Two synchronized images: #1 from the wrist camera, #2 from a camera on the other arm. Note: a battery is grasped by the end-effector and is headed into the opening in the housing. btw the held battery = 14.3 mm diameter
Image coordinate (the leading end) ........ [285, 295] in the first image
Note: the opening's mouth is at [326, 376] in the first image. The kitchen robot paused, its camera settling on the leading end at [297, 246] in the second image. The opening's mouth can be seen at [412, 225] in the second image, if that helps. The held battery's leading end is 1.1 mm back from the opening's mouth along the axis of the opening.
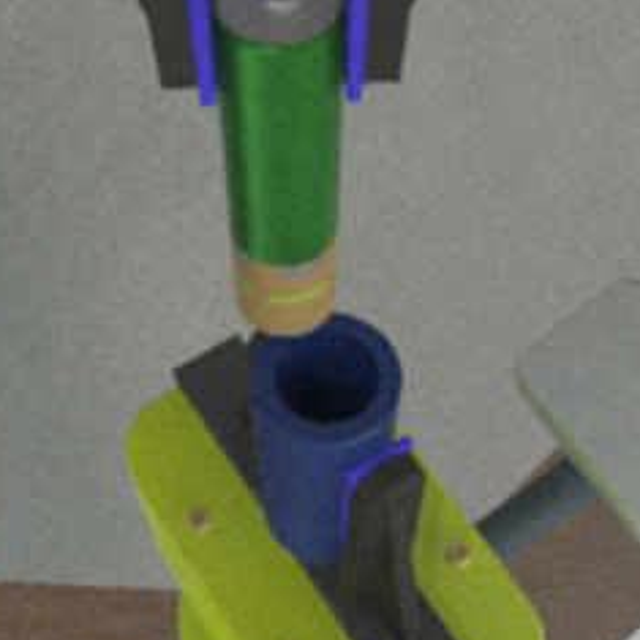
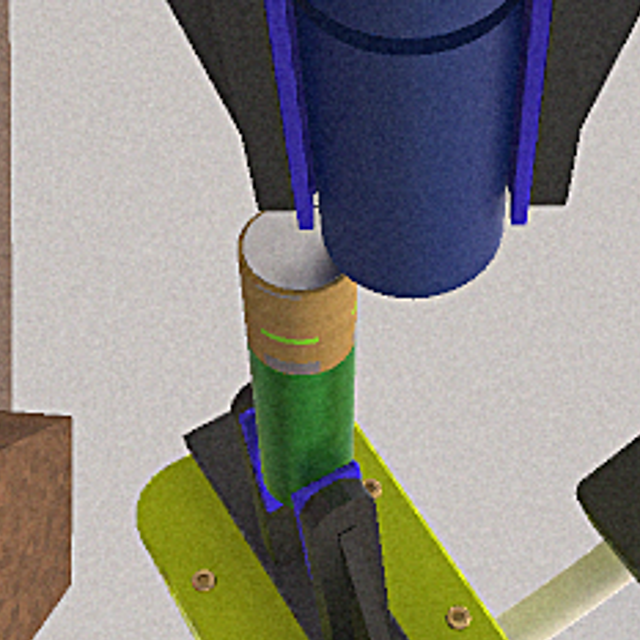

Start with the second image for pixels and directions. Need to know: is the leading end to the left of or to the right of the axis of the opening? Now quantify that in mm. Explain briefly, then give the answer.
Leading end at [297, 246], opening at [412, 225]
Gap along the axis ≈ 1.1 mm
Pushed straight in, it lands at [296, 240]
Its miss has a component of 116.5 px to the left
Scale that way ≈ 8.52 px/mm
Offset = 116.5 / 8.52 = 13.7 mm
So: 13.7 mm left
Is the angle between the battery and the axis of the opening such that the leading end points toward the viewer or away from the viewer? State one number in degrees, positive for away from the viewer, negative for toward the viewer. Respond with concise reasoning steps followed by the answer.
Leading end at [297, 246]
50 mm back along its center line: [307, 472]
If it were straight, that would be at [330, 459]
The difference has a component of 11.9 px toward the viewer
At about 5.53 px/mm, that's 11.9 / 5.53 = 2.2 mm
Its tail end leans asin(2.2 / 50) = 3° that way, so its leading end points away from the viewer
So: 3
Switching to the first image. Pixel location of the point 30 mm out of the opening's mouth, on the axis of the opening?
[331, 254]
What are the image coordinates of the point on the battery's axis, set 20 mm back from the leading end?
[283, 199]
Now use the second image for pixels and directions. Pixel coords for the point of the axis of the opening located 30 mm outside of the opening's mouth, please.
[414, 371]
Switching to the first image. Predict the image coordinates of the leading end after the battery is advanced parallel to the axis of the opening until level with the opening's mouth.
[285, 299]
